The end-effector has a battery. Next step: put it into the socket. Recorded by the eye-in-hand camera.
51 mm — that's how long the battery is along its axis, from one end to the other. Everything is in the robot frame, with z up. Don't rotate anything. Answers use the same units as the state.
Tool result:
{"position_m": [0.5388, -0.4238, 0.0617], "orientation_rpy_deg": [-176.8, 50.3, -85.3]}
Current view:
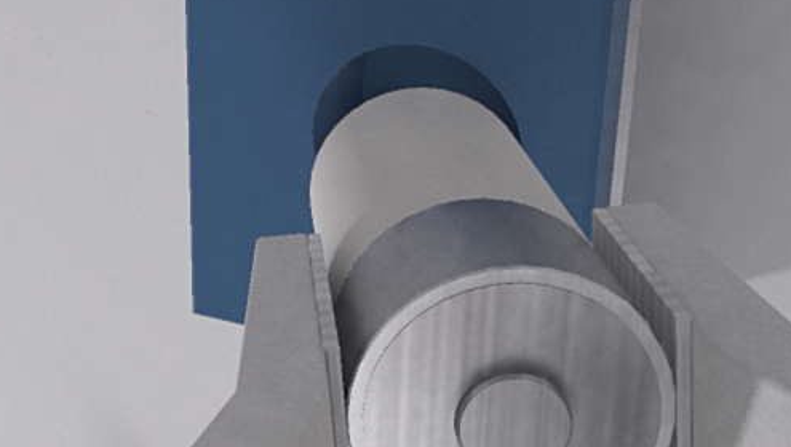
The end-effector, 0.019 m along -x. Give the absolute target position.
[0.5198, -0.4238, 0.0617]
